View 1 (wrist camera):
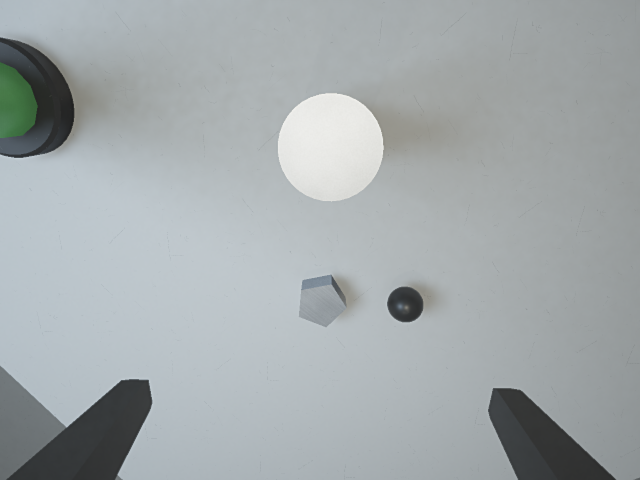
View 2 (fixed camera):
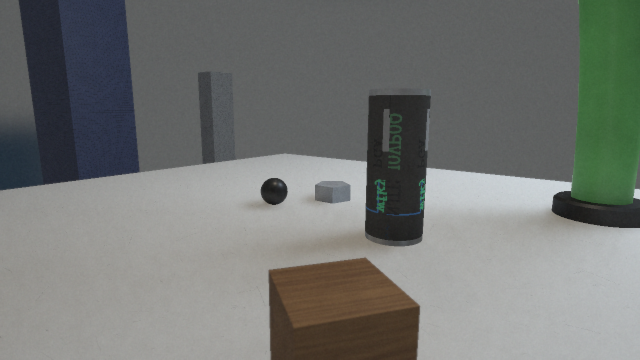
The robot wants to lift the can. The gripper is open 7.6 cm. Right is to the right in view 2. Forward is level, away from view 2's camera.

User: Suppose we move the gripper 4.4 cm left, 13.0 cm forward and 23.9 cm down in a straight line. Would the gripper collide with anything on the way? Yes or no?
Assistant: No
